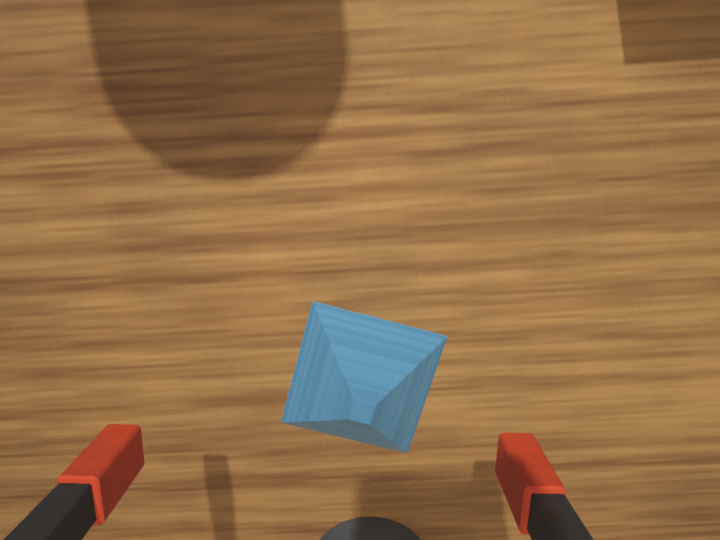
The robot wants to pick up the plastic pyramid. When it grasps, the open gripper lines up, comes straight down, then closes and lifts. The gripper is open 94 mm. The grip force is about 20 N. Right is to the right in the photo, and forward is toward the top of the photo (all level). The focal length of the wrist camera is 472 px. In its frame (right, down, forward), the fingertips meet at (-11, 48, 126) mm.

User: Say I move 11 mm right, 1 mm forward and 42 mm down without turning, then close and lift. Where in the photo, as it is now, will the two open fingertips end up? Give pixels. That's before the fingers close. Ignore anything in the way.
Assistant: (229, 371) and (496, 377)

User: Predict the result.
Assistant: It slips out of the fingers as they lift.

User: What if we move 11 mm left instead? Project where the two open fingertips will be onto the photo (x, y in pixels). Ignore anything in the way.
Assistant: (102, 445) and (454, 452)

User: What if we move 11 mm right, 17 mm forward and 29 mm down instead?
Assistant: (213, 343) and (509, 350)

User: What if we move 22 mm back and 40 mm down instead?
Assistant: (200, 432) and (461, 438)
